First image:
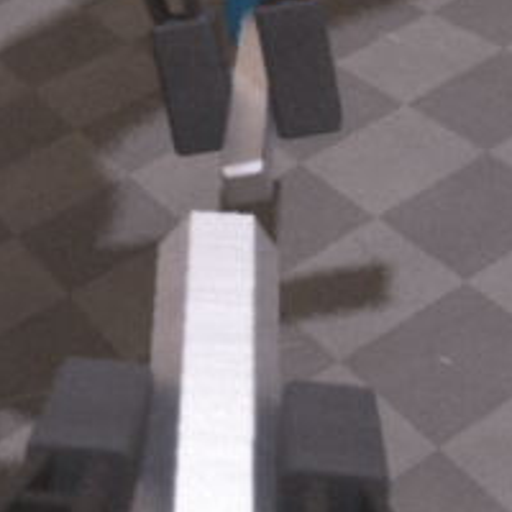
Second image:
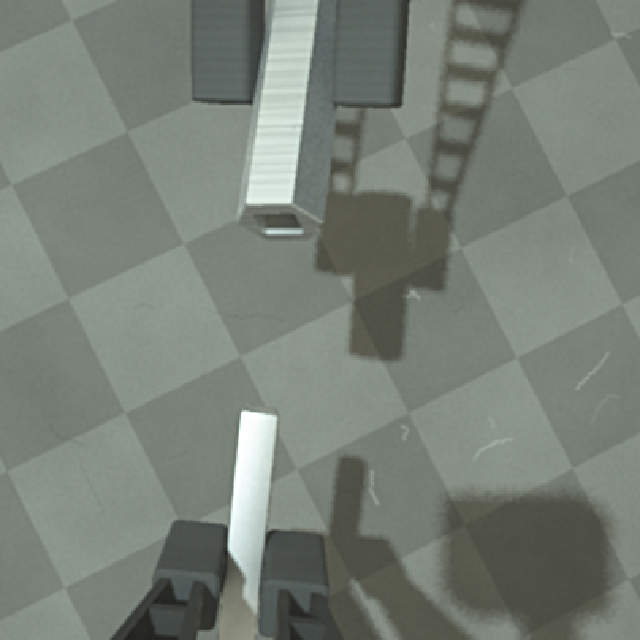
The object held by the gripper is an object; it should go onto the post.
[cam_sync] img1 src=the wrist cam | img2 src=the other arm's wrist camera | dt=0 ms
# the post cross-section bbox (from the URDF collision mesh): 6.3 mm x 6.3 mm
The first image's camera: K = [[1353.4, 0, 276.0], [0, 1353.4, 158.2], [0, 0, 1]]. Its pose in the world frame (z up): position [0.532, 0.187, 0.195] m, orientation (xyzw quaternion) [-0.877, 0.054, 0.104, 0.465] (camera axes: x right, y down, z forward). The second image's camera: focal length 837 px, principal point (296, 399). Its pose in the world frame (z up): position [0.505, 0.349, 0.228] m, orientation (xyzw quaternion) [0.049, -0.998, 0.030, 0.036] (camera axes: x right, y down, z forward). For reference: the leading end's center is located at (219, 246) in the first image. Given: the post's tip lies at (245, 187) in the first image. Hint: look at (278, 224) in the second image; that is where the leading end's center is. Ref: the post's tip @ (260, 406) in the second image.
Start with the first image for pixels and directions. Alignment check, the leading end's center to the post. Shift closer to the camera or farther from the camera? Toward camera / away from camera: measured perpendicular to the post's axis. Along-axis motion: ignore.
Farther
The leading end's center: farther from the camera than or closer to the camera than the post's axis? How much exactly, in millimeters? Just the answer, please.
7.9 mm closer
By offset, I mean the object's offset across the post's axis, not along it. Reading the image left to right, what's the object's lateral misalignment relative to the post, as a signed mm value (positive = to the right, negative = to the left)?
-2.4 mm
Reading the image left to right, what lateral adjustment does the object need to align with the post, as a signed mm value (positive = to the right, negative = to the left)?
+2.4 mm
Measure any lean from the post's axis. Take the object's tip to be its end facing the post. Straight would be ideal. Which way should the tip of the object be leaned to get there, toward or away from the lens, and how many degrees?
Away from the lens, 17.3°
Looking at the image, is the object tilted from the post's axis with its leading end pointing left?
Yes
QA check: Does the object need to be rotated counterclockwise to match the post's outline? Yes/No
Yes
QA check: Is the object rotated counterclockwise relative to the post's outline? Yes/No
No
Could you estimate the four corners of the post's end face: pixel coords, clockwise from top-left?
(223, 174), (259, 168), (267, 200), (231, 206)
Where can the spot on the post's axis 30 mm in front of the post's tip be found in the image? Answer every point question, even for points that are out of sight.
(232, 308)
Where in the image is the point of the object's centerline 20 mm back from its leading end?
(214, 386)
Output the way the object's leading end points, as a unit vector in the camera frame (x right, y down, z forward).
[-0.01, -0.71, 0.70]
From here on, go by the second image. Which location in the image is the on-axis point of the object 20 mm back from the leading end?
(294, 111)
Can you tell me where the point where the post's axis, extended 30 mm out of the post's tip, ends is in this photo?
(280, 226)
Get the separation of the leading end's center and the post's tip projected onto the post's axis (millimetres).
29.1
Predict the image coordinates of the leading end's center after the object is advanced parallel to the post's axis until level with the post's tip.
(259, 410)
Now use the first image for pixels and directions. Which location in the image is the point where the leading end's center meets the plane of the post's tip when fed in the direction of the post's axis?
(233, 135)
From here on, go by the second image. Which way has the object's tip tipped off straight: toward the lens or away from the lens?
Toward the lens, by 17.7°.
